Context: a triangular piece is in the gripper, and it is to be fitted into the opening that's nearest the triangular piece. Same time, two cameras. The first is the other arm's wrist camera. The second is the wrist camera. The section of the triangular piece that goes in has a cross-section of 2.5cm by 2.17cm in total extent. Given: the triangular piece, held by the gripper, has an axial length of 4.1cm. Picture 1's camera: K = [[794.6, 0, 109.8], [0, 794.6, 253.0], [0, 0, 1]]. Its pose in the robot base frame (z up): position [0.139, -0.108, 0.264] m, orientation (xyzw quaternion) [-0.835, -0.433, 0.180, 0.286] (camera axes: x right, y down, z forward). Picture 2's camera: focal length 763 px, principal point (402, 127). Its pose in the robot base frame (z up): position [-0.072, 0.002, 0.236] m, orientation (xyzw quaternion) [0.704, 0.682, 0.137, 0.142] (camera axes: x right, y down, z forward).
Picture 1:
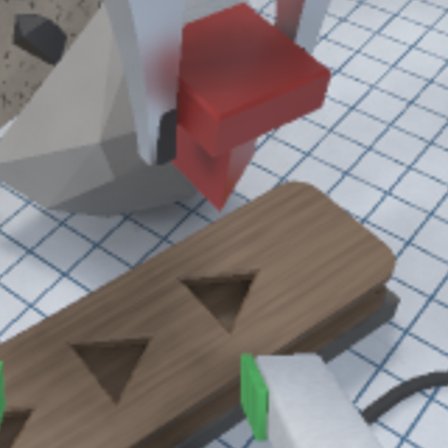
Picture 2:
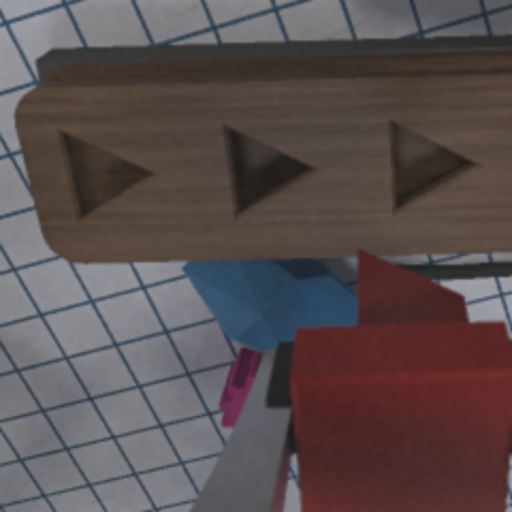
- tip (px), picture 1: (213, 174)
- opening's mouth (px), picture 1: (222, 292)
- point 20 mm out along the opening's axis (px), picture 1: (225, 255)
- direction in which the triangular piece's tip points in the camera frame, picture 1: [-0.01, 0.63, 0.77]
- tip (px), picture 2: (393, 297)
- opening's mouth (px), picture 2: (422, 167)
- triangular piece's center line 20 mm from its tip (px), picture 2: (398, 366)
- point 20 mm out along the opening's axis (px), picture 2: (424, 202)
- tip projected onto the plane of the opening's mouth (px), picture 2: (396, 168)
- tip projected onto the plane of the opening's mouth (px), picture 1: (205, 302)

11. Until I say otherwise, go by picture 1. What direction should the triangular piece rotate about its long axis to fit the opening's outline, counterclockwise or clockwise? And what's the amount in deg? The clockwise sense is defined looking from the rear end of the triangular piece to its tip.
2° counterclockwise

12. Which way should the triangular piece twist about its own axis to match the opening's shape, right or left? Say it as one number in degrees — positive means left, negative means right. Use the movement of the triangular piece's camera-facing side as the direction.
-2

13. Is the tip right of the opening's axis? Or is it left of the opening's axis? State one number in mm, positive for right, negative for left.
-5.5

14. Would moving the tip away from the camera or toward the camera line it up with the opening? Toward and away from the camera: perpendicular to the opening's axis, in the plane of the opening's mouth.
away

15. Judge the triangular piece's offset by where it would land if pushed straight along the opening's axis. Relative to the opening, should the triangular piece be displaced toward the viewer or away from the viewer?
Away from the viewer

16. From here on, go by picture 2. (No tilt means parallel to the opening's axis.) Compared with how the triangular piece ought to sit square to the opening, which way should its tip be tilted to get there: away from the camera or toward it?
Away from the camera

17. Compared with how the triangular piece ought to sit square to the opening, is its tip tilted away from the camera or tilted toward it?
Toward it
